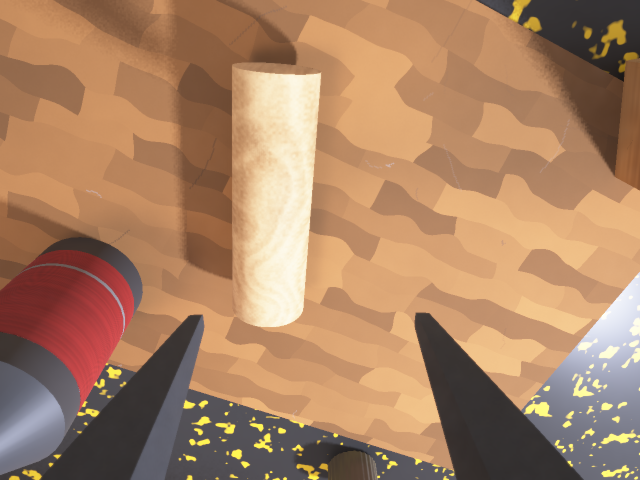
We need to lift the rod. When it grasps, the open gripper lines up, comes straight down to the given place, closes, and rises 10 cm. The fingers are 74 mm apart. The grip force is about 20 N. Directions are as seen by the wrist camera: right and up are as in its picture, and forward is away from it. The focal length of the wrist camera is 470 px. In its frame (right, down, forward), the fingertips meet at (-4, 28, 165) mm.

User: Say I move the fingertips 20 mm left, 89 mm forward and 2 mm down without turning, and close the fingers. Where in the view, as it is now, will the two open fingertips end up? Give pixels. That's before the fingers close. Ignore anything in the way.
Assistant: (208, 296) and (345, 295)

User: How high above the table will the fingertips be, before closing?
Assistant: 15 mm

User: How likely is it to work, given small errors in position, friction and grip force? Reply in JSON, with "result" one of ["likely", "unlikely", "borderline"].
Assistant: {"result": "likely"}
